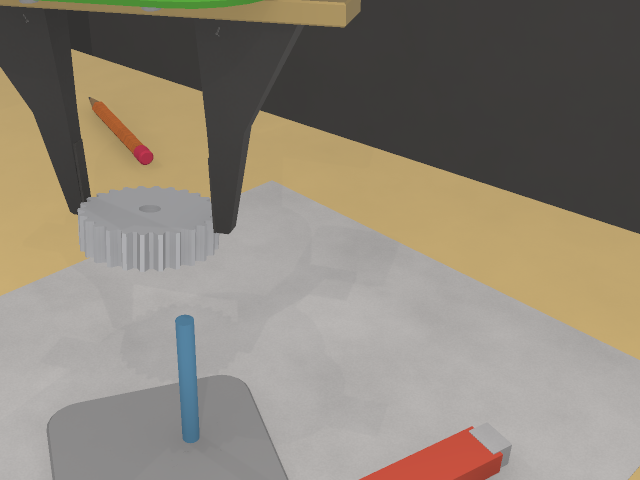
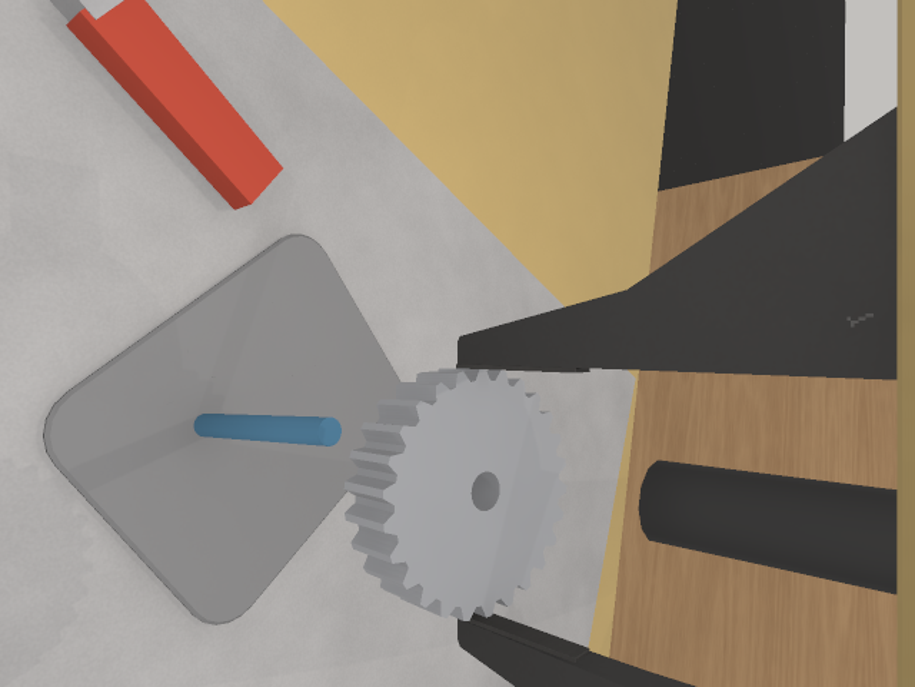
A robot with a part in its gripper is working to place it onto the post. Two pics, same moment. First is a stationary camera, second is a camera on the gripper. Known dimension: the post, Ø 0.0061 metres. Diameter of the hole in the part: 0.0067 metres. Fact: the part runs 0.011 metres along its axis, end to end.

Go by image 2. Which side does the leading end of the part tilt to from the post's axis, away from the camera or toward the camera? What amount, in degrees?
away, 9 deg

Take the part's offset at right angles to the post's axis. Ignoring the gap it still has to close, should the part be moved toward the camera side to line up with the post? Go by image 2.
Yes

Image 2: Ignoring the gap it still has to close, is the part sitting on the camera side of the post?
No
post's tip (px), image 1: (184, 320)
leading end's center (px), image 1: (150, 243)
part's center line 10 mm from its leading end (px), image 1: (150, 212)
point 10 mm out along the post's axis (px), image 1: (183, 295)
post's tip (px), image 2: (330, 431)
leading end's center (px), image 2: (444, 483)
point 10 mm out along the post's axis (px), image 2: (361, 433)
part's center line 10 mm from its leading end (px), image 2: (480, 490)
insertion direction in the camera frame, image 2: [-0.76, 0.06, 0.64]
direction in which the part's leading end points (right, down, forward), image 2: [-0.65, 0.05, 0.76]
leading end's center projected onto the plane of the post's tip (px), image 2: (342, 471)
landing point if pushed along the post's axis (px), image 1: (156, 319)

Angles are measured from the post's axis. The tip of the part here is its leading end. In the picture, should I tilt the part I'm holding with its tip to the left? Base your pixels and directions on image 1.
No

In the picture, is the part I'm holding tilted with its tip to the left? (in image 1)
Yes

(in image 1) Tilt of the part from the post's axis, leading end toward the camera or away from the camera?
toward
